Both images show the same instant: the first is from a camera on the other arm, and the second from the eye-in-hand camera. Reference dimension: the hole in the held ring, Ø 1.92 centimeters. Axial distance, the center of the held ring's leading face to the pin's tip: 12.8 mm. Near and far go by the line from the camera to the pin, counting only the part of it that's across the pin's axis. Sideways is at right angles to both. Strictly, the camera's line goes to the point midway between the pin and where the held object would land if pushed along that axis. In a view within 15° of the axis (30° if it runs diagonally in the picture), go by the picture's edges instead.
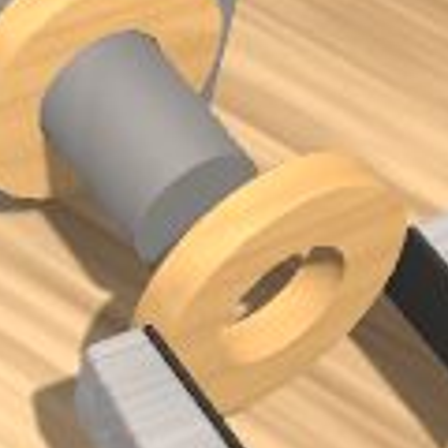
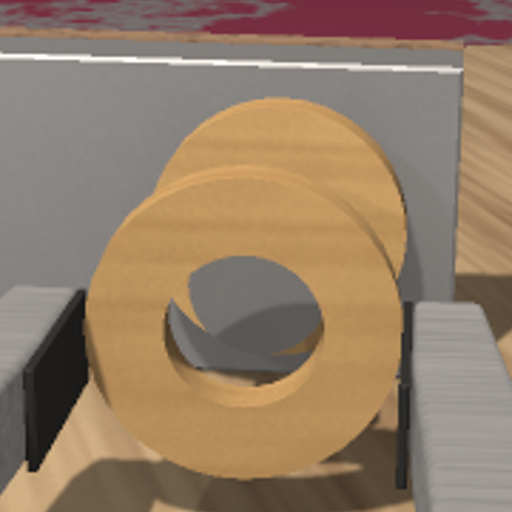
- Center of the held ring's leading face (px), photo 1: (251, 272)
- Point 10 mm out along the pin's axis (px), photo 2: (249, 313)
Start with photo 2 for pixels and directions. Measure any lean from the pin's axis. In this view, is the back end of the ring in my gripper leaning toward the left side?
No
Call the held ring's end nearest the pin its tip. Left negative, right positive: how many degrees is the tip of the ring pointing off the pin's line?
-3°
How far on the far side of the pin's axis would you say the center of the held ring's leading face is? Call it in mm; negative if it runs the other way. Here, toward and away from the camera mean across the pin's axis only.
-1
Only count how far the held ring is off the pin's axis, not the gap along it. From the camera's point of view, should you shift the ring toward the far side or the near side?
The far side
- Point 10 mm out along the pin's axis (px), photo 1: (238, 262)
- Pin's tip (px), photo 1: (197, 210)
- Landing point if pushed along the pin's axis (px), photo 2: (258, 281)
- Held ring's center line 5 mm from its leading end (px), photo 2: (244, 328)
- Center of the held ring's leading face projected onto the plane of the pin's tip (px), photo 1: (198, 205)
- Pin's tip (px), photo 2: (258, 288)
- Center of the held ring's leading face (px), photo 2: (246, 314)
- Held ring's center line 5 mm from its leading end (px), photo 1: (274, 297)
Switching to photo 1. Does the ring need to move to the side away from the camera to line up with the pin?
Yes
